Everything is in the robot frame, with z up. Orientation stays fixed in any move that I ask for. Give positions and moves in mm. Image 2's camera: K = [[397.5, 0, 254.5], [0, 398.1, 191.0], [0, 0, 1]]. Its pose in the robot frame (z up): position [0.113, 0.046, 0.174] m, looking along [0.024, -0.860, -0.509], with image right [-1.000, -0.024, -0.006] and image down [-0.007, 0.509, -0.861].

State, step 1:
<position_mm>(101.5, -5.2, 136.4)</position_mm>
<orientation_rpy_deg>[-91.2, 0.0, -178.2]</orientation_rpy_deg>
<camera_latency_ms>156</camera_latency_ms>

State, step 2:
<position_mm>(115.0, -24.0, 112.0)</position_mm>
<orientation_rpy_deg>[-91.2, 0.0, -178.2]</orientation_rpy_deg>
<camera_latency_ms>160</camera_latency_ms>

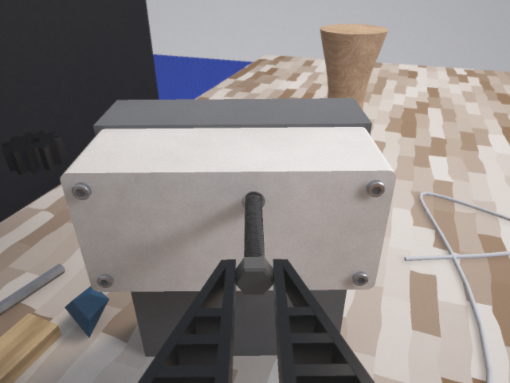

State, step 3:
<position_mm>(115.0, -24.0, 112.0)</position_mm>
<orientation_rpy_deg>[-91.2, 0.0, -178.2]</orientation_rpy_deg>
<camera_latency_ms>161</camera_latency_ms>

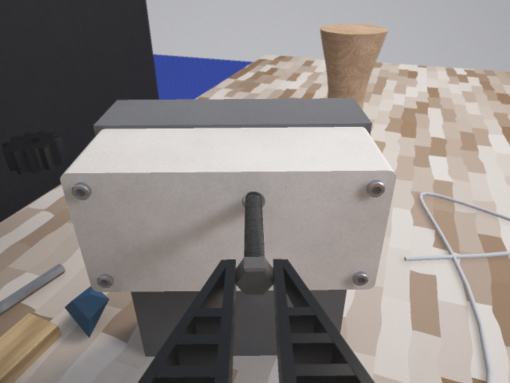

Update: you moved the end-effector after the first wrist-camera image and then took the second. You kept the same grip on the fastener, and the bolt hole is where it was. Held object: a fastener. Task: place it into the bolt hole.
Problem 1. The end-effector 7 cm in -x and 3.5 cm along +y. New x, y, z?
(45.0, 11.0, 112.0)

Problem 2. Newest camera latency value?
161 ms

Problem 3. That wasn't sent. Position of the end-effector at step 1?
(101.5, -5.2, 136.4)

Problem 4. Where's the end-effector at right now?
(115.0, -24.0, 112.0)
